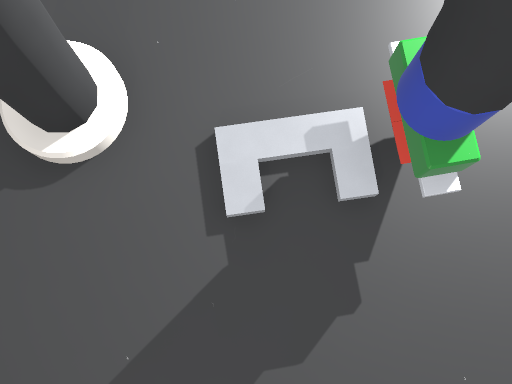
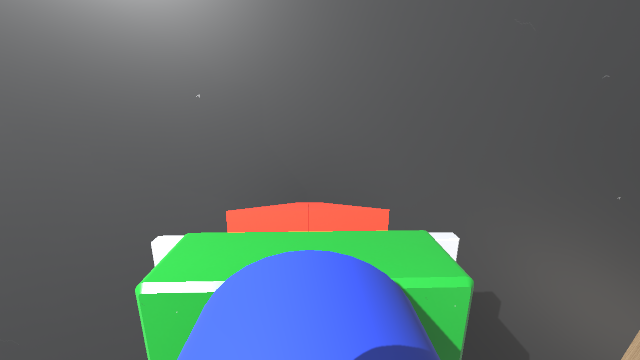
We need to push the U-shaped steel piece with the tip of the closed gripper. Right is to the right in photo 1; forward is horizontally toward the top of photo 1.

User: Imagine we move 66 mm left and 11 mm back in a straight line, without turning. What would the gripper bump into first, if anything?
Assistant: The U-shaped steel piece
